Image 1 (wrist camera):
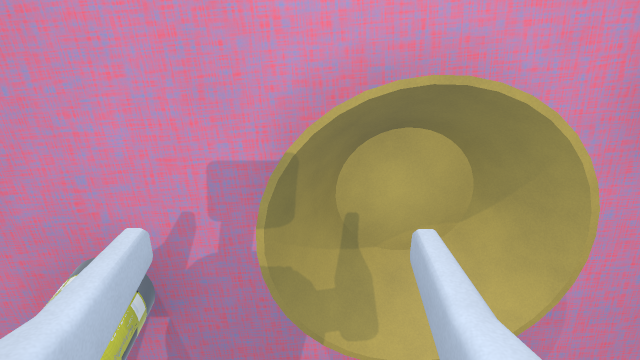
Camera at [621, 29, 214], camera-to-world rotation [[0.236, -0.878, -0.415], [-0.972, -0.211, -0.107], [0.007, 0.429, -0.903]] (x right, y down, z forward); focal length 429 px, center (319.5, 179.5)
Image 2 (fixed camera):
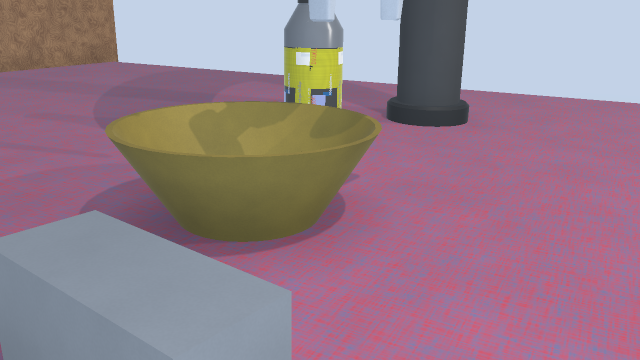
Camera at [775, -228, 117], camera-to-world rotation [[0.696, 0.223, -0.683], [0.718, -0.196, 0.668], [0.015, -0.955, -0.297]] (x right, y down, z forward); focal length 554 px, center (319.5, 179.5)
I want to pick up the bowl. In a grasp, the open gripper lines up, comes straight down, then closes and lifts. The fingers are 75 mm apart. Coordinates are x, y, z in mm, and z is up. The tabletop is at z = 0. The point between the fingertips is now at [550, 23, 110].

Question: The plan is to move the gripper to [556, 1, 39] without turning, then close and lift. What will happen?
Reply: It swings in the fingers, since they grip too far from its center of mass.

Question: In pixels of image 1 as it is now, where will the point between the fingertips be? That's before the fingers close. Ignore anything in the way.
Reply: [345, 153]

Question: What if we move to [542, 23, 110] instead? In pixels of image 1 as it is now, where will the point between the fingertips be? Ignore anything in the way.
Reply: [275, 269]

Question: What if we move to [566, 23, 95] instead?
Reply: [295, 174]

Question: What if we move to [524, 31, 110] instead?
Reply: [239, 309]

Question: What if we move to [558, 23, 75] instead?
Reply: [292, 173]

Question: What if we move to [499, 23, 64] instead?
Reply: [265, 282]

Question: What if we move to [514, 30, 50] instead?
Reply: [259, 231]
